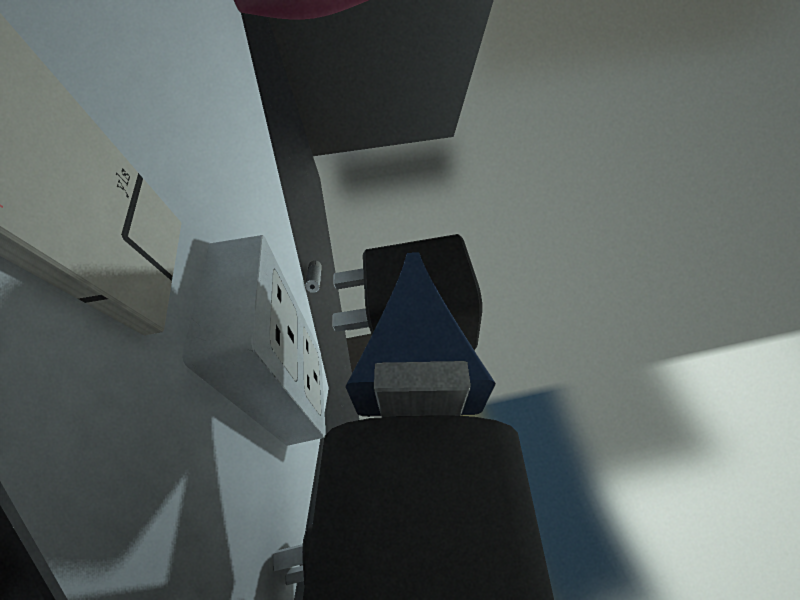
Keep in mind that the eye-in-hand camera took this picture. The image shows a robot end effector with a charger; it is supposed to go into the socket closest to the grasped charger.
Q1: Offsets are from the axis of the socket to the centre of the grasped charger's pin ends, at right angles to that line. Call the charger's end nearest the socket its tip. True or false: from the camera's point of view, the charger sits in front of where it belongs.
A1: True
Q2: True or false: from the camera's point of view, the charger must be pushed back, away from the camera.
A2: True
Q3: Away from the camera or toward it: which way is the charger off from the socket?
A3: toward
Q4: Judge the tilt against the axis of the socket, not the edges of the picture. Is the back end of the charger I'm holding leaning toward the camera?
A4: Yes.
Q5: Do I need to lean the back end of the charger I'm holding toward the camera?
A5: No.
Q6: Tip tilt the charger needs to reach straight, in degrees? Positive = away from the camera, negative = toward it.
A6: -7°
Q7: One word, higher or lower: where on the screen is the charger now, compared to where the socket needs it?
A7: higher
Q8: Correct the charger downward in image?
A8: Yes
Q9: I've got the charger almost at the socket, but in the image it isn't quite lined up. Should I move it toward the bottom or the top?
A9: bottom
